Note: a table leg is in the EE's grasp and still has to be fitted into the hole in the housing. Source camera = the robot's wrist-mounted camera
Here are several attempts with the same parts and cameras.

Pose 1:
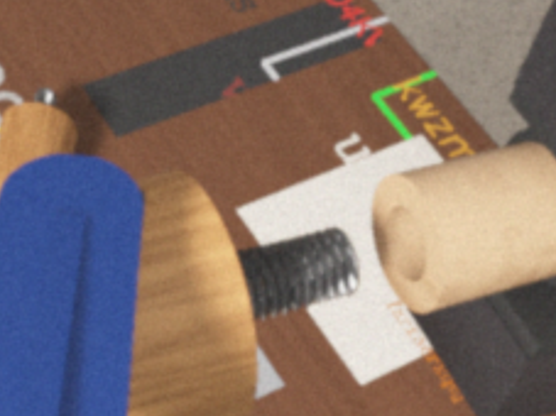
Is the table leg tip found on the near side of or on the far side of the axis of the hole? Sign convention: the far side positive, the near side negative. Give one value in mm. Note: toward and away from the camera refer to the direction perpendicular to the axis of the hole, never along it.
0.0

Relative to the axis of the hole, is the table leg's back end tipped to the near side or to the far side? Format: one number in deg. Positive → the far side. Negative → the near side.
0.0

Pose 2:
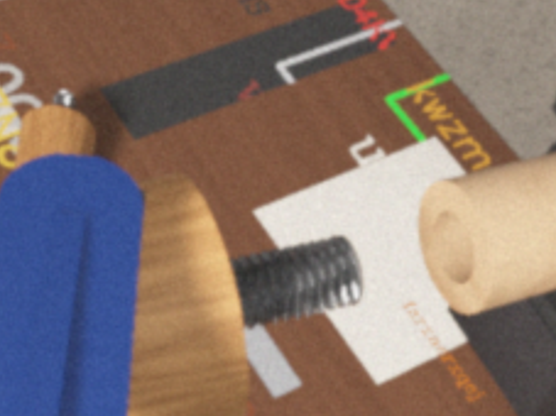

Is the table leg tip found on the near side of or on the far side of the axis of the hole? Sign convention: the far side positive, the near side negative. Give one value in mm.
-4.7

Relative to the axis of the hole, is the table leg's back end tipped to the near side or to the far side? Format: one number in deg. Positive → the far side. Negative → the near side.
3.5

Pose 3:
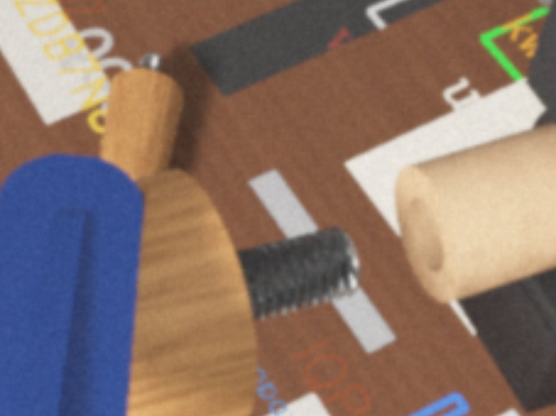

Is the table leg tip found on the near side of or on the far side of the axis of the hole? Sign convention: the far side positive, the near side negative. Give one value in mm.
-0.1

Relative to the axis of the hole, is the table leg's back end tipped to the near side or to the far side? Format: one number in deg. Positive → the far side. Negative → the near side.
-7.3

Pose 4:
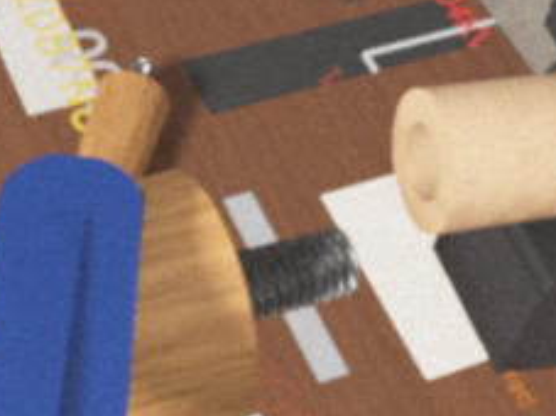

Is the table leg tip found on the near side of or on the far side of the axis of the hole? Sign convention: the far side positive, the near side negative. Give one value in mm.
3.3

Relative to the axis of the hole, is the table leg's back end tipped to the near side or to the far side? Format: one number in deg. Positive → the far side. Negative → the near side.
-4.8

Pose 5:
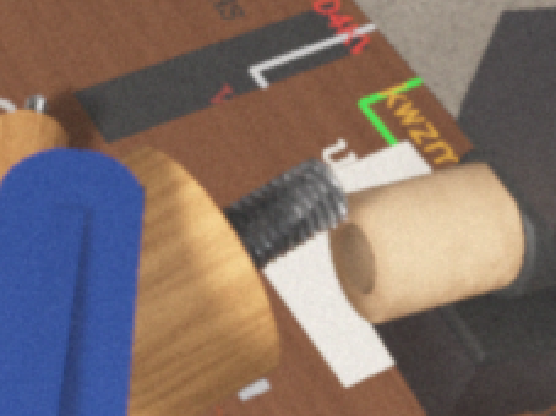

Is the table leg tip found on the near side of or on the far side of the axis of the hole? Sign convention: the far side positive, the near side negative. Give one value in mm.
-10.0

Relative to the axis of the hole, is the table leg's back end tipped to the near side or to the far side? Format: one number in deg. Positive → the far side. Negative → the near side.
-0.1

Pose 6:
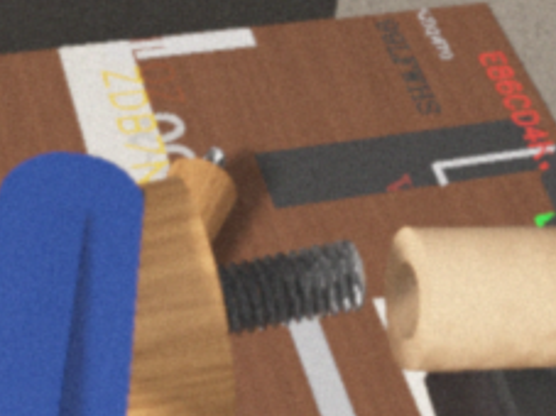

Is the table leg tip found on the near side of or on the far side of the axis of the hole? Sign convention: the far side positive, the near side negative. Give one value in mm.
-3.6

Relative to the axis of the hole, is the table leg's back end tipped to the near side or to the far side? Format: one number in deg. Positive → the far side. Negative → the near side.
1.2
